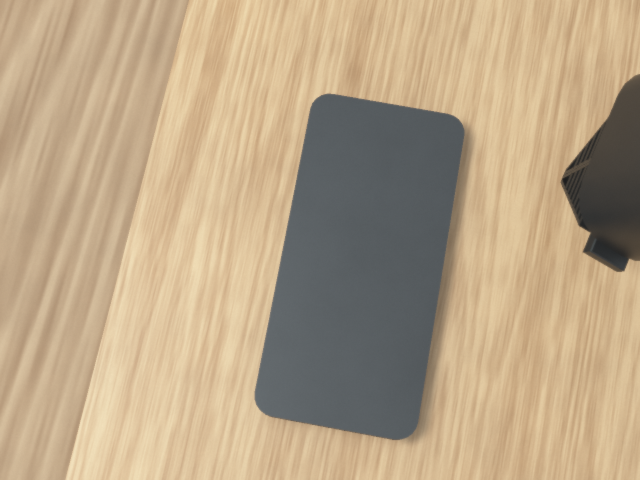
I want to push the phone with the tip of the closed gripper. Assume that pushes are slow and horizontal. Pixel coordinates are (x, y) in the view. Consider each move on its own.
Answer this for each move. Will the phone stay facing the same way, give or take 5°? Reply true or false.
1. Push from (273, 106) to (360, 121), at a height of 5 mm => false
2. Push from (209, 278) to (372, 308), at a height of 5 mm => false
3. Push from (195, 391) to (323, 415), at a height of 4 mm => false
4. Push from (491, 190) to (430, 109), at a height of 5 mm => false
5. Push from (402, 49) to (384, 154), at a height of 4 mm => true
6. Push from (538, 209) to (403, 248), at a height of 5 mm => true
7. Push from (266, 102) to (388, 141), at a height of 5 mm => false
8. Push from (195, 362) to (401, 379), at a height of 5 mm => false
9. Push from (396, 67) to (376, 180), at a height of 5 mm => true
